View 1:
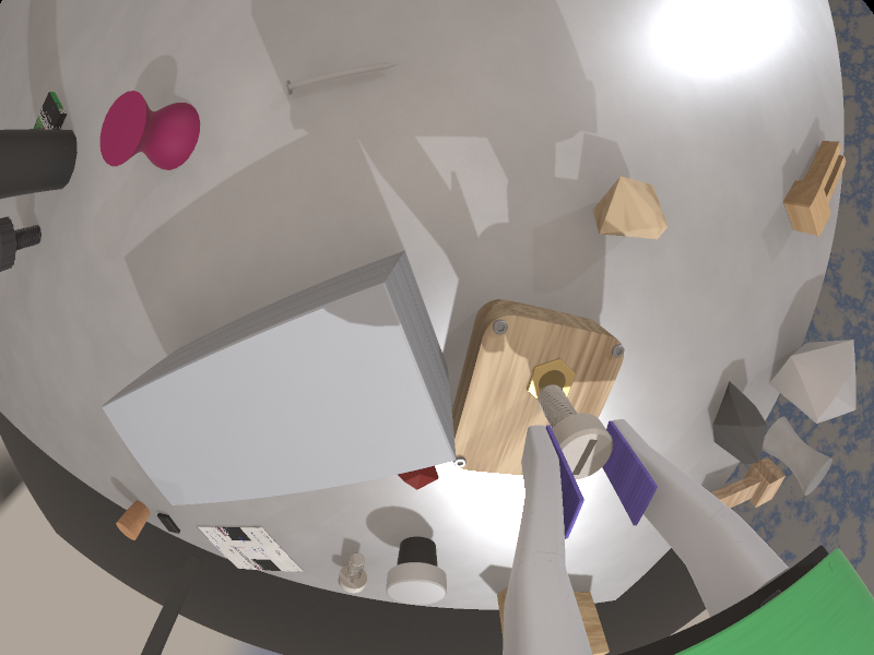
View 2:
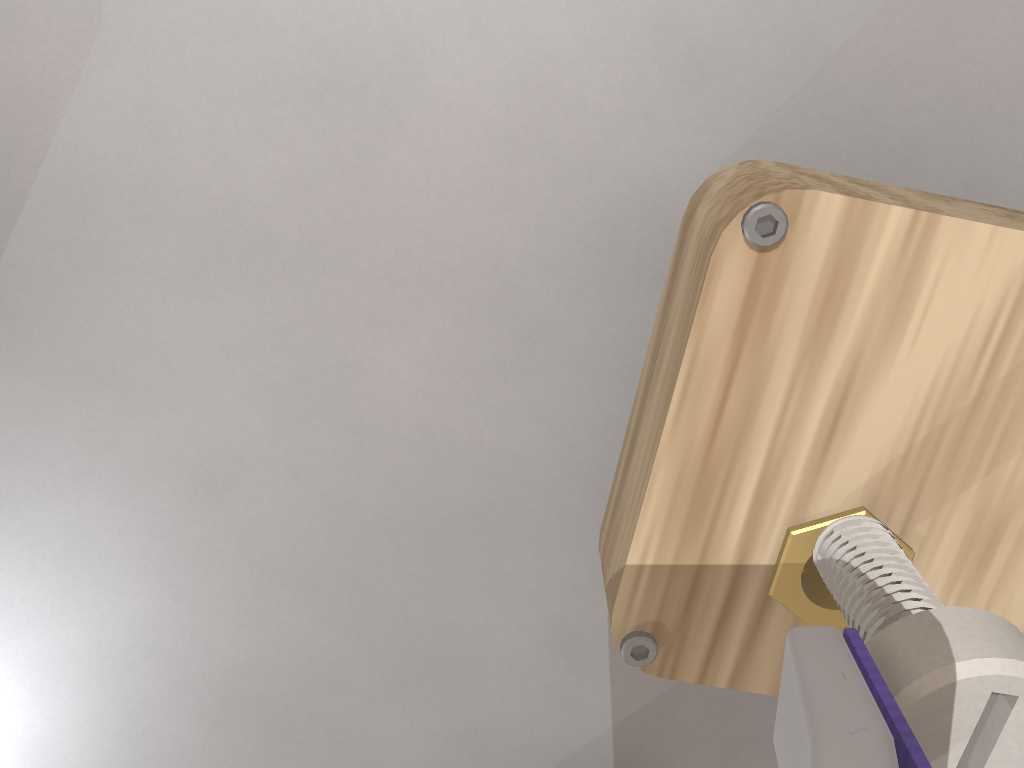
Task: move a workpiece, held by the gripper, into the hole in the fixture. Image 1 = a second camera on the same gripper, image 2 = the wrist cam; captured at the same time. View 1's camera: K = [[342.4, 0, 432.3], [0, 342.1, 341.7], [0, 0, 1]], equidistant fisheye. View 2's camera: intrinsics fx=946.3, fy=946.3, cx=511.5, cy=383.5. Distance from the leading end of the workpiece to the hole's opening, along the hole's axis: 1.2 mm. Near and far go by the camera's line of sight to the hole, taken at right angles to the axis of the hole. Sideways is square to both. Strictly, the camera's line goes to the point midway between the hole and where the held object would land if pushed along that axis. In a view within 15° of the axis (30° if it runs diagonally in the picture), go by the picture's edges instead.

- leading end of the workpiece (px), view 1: (550, 396)
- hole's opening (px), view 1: (552, 383)
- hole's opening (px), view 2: (842, 575)
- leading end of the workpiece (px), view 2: (851, 547)
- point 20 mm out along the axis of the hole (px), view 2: (890, 661)
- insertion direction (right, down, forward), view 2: [0.00, -0.38, 0.93]
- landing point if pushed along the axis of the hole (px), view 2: (849, 543)
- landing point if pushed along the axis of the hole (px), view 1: (549, 394)
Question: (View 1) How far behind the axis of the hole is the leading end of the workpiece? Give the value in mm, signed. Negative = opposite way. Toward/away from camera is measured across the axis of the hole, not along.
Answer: 4
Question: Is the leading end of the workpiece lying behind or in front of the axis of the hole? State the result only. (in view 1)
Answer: behind
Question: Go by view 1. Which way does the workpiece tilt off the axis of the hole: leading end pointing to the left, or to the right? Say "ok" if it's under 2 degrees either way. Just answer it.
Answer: ok
